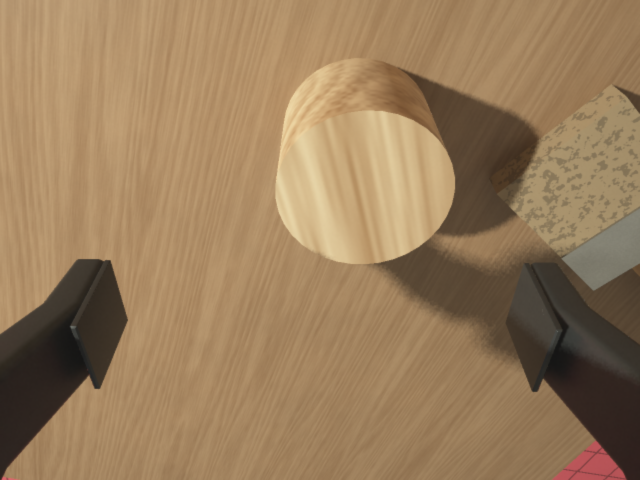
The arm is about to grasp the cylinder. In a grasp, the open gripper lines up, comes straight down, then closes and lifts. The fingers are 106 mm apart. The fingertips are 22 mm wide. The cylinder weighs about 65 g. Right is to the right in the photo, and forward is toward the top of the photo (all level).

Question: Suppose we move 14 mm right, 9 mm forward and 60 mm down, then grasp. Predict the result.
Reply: It's held firmly, and lifts cleanly.

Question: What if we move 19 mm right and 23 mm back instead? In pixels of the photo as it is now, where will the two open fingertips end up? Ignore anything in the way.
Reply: (201, 349) and (560, 352)

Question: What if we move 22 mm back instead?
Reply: (136, 345) and (497, 348)
